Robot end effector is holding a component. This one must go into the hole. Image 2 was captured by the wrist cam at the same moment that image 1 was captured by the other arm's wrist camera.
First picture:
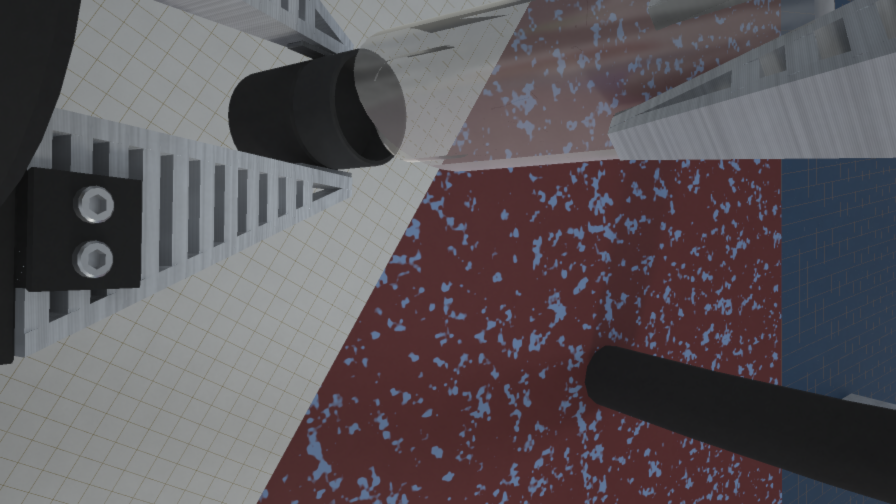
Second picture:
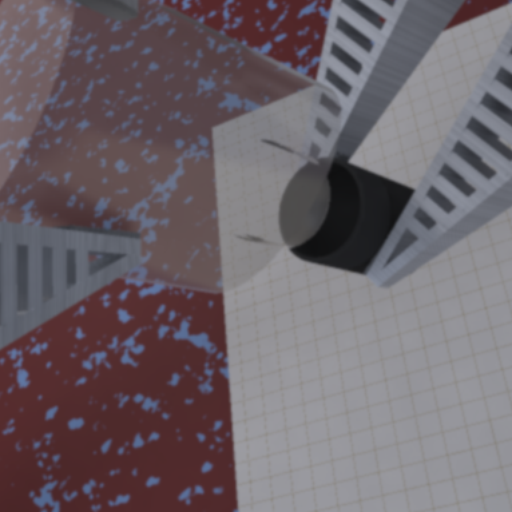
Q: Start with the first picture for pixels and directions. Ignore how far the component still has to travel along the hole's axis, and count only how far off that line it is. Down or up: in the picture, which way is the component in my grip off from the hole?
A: down
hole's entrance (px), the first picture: (372, 107)
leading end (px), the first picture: (403, 110)
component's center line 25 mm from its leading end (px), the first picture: (498, 95)
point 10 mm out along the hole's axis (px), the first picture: (405, 102)
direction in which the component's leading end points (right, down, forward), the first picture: [-0.83, 0.00, 0.56]
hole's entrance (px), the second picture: (319, 209)
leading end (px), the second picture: (292, 201)
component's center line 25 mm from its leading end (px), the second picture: (223, 179)
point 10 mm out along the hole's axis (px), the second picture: (295, 201)
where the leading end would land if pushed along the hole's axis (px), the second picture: (314, 208)
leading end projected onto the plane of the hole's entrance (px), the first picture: (373, 114)
